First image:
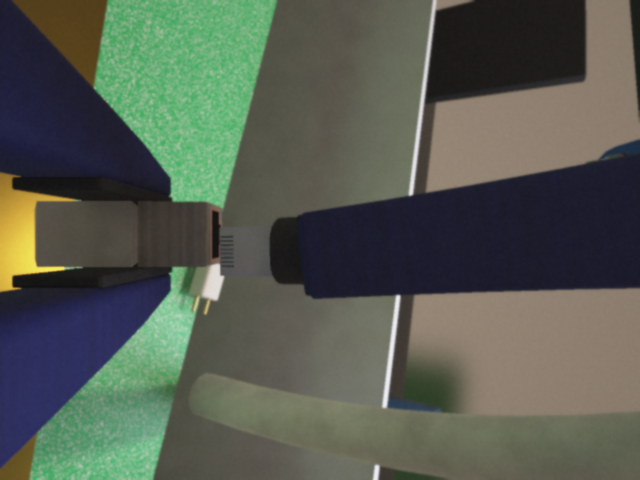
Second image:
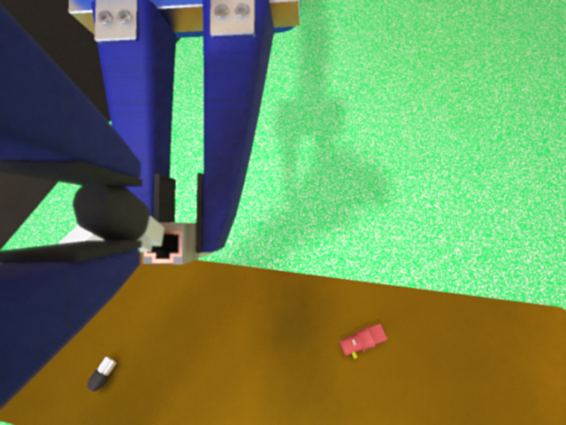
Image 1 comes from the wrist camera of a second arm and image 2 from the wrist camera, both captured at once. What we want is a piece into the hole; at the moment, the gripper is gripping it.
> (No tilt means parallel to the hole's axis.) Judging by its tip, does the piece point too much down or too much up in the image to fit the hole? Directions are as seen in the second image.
down
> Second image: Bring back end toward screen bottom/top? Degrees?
Toward screen bottom, 20°
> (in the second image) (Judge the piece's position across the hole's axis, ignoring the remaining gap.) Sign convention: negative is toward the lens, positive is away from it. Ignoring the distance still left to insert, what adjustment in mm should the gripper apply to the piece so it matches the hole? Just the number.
-3.7
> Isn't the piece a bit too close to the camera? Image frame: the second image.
No
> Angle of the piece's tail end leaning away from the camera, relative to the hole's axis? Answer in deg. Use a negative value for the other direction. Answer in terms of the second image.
-4
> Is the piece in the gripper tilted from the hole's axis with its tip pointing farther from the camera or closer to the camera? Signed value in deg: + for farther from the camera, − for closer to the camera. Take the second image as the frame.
+4
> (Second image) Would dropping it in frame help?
Yes
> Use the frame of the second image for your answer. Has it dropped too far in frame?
No
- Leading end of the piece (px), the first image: (226, 251)
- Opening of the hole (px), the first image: (215, 234)
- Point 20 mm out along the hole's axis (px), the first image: (293, 234)
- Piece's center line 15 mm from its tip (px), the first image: (282, 250)
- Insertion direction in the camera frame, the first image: [-1.00, 0.00, -0.03]
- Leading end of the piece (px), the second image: (147, 236)
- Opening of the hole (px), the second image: (162, 243)
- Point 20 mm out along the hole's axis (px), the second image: (133, 248)
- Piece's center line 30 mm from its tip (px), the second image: (97, 202)
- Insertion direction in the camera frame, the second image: [0.08, 0.02, 1.00]
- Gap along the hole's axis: 3.5 mm
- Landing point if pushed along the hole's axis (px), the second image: (152, 236)
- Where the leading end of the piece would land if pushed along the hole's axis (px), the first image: (212, 251)
